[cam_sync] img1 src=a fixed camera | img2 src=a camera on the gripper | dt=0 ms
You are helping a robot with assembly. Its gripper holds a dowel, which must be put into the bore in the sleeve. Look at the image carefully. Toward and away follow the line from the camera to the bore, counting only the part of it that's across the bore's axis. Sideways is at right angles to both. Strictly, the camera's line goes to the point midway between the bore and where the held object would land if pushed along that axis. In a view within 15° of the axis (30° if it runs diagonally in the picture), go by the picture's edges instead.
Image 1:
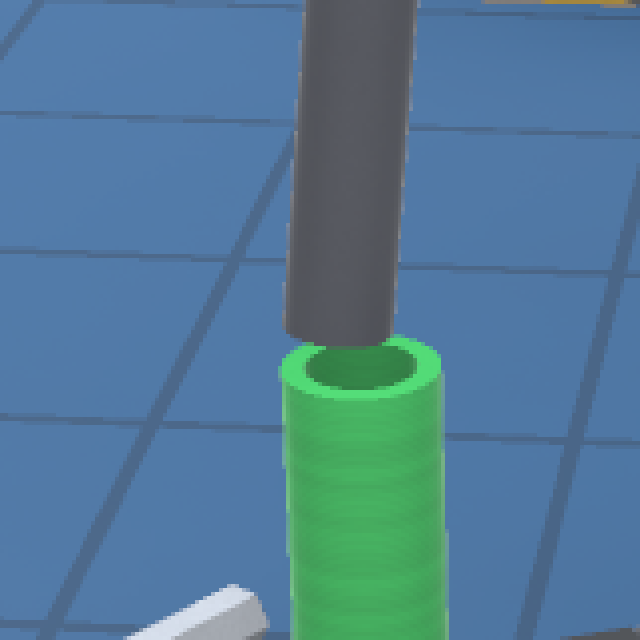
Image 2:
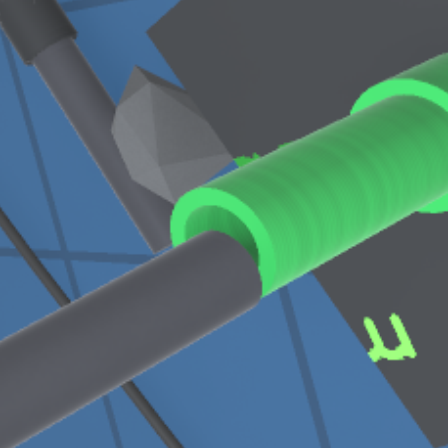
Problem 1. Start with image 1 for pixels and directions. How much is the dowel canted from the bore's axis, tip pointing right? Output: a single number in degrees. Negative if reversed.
-6

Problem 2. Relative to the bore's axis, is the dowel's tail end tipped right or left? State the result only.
right

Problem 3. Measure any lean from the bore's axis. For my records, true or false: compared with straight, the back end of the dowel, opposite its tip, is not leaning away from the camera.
False

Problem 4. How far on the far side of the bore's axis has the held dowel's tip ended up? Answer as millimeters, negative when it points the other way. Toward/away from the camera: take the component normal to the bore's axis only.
+2.1
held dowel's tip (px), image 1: (337, 327)
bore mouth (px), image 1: (361, 365)
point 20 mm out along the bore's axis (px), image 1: (353, 143)
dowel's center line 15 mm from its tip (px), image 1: (349, 159)
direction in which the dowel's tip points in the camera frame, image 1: [-0.10, 0.92, 0.38]
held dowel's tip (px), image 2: (226, 270)
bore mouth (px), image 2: (220, 246)
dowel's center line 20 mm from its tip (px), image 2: (87, 347)
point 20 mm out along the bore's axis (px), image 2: (94, 311)
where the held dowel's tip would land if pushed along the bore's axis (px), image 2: (241, 261)
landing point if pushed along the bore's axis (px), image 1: (338, 356)

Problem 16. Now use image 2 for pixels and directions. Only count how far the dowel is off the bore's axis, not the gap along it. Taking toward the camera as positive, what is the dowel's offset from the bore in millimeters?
1.3 mm
